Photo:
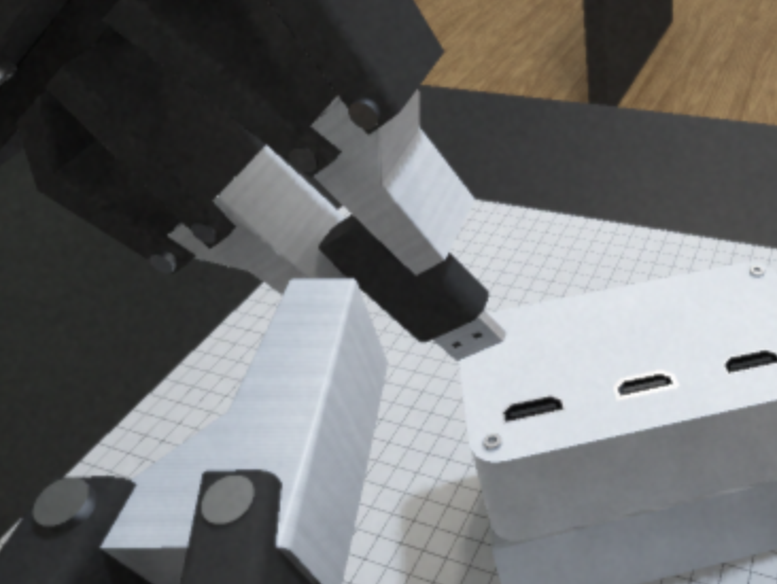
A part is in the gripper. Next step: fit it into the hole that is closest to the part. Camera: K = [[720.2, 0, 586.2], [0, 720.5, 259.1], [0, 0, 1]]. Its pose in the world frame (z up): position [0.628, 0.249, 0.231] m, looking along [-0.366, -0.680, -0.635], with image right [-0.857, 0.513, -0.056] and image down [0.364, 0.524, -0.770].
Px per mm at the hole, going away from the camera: 3.2
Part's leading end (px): (483,344)
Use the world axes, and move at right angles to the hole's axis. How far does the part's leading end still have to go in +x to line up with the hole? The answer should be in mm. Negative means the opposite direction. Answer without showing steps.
-9
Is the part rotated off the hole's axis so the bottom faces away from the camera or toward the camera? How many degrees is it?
Toward, 14°
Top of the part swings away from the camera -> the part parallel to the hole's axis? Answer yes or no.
No
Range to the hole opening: 18.1 cm
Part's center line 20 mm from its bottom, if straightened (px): (468,274)
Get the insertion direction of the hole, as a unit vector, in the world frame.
[0.00, 0.00, -1.00]
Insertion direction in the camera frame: [0.06, 0.77, 0.64]
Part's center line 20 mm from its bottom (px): (418,283)
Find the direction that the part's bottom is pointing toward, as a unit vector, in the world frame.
[-0.42, 0.35, -0.83]
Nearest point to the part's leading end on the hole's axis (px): (519,325)
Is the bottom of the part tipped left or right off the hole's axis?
Right
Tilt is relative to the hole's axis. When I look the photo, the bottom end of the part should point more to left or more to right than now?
left
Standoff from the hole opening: 28 mm
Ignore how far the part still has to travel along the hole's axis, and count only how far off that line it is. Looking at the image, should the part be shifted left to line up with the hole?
No
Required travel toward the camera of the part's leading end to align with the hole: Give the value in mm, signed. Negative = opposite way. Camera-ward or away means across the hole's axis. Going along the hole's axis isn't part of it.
-4
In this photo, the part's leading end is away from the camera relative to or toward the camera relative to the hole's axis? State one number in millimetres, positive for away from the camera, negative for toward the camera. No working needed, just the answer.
-4
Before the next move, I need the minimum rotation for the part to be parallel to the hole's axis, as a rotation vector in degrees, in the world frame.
[-22, -26, 0]
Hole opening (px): (532,407)
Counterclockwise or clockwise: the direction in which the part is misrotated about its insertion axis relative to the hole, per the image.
clockwise
